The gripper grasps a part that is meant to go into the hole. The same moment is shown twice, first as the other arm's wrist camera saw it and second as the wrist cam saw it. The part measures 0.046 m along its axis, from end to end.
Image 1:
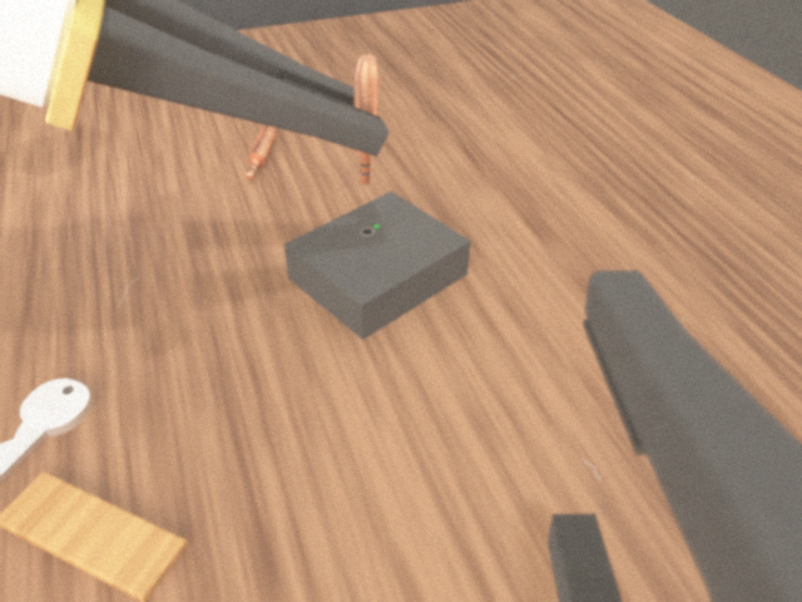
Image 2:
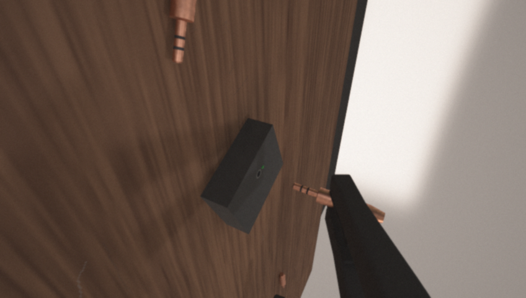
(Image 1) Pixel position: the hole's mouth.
[367, 231]
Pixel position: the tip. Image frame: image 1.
[364, 182]
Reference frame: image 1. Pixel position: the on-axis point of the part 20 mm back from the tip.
[365, 133]
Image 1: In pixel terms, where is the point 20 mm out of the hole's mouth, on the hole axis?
[366, 186]
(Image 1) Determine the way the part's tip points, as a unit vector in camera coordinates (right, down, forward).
[-0.05, 0.72, 0.70]
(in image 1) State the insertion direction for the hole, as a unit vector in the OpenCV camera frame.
[-0.01, 0.74, 0.68]
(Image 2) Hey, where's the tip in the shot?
[293, 185]
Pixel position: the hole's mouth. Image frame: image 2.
[258, 173]
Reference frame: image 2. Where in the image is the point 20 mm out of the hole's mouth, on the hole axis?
[291, 185]
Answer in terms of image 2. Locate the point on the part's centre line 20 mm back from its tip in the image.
[329, 198]
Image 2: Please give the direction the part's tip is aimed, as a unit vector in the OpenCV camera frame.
[-0.90, -0.29, 0.34]
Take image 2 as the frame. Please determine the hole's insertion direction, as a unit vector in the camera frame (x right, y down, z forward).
[-0.88, -0.27, 0.39]
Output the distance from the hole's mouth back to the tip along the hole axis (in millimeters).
21
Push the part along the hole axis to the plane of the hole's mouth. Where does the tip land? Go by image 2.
[258, 173]
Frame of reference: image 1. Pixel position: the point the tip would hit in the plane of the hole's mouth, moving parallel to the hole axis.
[366, 231]
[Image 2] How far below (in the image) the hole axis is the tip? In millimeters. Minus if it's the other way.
0
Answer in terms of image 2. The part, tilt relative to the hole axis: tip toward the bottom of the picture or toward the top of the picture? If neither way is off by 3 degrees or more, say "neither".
neither
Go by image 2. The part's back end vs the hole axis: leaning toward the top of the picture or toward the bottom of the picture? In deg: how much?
0 degrees
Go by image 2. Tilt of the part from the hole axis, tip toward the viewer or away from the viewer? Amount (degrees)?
3 degrees toward
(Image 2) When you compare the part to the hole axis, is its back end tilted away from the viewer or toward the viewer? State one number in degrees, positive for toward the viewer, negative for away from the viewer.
-3
